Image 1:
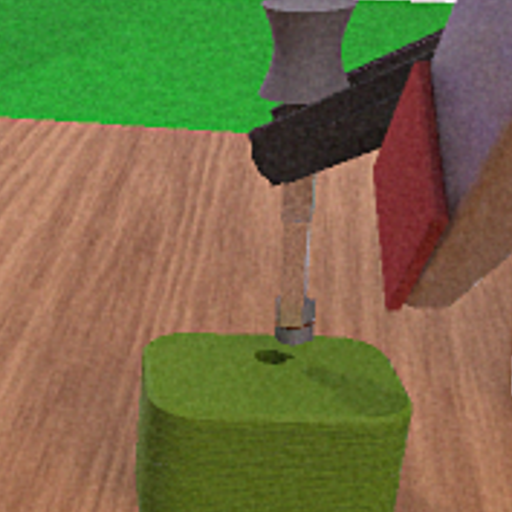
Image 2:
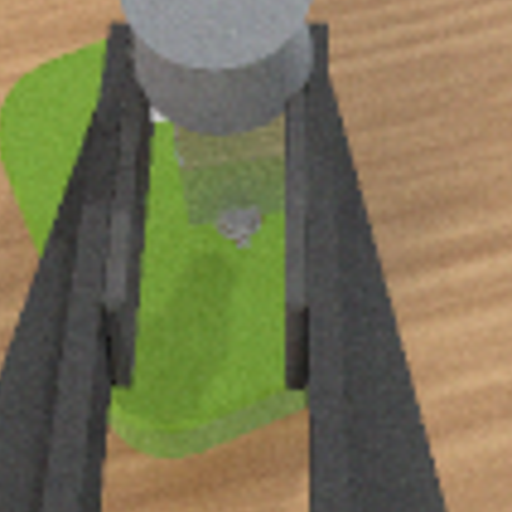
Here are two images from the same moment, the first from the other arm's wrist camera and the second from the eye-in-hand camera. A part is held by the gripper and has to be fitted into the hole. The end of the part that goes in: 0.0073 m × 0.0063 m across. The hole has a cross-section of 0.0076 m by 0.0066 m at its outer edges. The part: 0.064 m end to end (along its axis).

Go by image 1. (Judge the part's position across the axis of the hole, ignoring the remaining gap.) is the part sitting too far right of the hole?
yes

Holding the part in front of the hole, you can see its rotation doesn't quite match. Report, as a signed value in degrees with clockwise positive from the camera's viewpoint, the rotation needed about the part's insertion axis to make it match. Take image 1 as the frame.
-14 degrees

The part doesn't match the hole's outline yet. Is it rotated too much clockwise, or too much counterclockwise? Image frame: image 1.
It's rotated too much clockwise.

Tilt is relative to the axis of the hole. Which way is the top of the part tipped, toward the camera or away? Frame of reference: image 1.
toward

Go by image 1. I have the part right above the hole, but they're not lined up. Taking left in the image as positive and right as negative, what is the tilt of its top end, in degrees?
4°

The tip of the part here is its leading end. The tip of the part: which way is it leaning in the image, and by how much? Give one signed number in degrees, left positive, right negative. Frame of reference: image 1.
-4°
